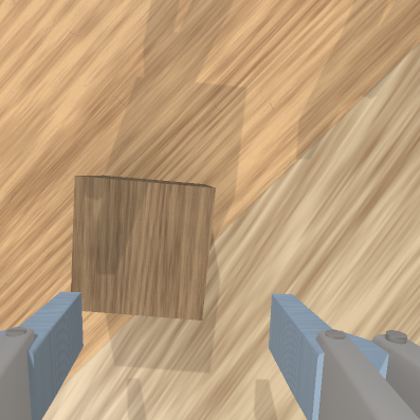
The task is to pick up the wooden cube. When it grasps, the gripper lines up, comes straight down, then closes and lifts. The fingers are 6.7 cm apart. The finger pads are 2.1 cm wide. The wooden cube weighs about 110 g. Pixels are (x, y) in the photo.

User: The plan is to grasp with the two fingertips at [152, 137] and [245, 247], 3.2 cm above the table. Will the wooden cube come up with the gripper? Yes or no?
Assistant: No
